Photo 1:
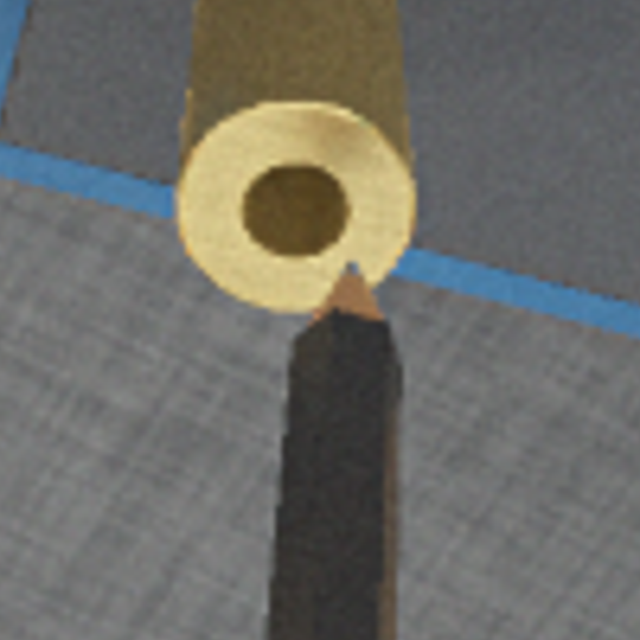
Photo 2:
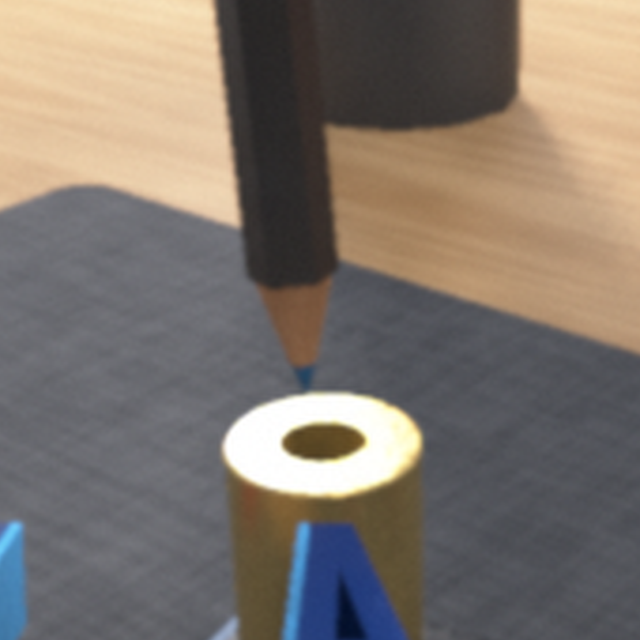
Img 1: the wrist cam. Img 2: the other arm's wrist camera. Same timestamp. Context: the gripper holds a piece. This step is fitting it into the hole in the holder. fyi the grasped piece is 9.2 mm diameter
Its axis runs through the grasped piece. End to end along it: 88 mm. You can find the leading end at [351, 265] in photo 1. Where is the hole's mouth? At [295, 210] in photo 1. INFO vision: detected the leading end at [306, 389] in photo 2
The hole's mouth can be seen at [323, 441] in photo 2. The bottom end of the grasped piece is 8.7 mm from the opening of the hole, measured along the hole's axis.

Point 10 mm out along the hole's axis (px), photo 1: [295, 268]
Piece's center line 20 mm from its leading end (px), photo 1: [343, 412]
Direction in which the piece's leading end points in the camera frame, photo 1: [0.05, -0.51, 0.86]
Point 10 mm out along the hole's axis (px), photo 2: [319, 357]
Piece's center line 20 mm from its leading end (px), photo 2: [285, 201]
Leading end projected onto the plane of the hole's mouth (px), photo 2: [309, 463]
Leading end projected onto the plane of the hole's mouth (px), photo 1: [350, 214]
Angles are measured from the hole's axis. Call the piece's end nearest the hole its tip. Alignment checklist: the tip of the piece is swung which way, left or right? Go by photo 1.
right
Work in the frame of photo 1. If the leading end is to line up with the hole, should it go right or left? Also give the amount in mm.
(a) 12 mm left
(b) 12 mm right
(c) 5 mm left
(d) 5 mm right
c
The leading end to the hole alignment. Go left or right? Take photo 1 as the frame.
Left
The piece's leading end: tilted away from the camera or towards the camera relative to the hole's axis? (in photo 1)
Towards
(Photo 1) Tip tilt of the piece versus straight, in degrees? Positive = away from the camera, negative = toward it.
-4°
